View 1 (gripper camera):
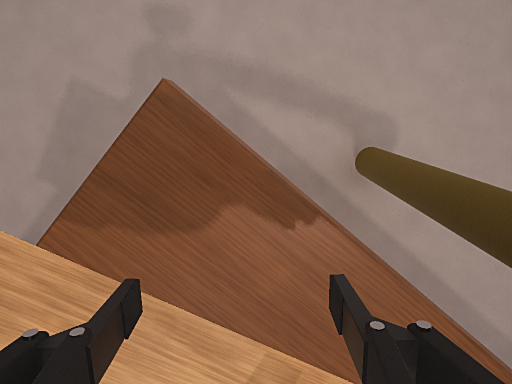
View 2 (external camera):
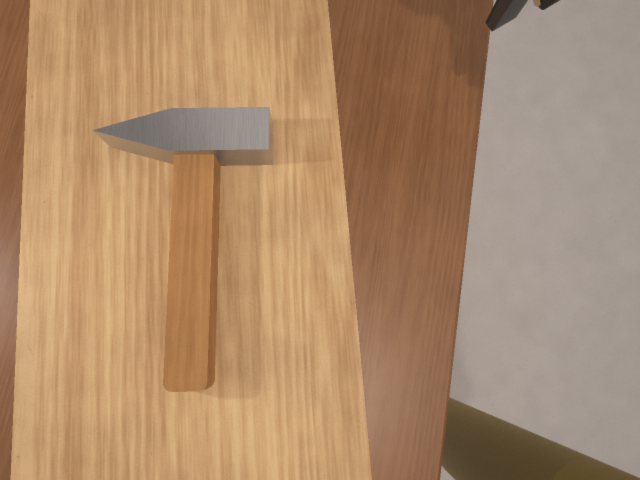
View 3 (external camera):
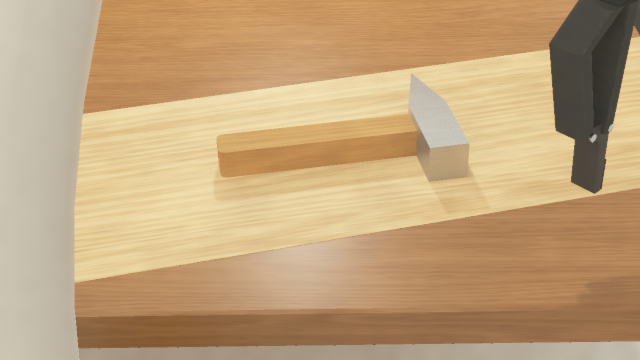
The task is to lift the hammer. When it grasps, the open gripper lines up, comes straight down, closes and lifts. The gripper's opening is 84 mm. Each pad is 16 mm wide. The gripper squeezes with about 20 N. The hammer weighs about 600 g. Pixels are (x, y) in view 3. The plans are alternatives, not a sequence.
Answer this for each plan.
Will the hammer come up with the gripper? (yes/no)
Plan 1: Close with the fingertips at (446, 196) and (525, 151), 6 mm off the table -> no
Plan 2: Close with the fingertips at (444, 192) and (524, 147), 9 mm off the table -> no
